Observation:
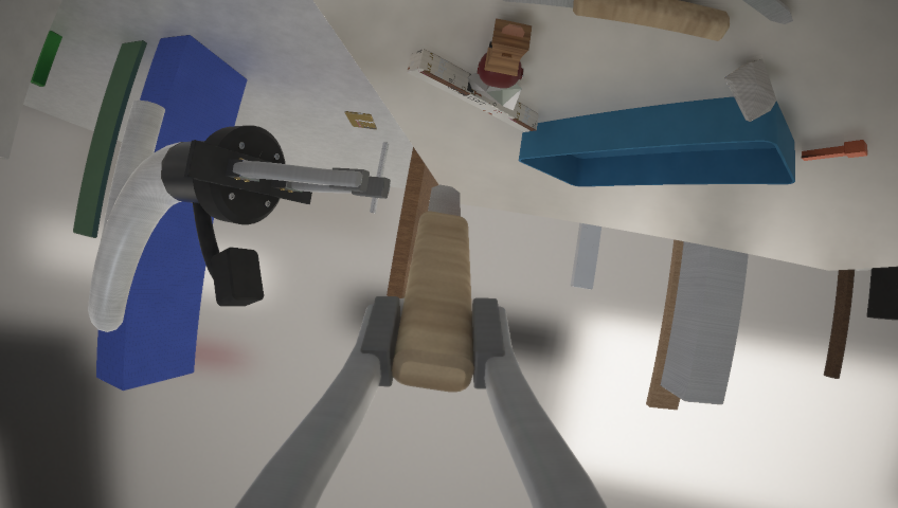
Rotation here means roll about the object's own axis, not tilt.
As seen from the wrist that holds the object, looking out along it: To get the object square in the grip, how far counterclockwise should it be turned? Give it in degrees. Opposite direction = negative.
10
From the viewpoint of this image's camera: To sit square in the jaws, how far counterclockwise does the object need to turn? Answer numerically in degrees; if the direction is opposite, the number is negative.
10
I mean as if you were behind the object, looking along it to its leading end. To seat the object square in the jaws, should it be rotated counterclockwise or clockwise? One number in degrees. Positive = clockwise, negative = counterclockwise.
-10
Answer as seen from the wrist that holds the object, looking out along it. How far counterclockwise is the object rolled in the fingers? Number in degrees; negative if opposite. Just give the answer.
-10
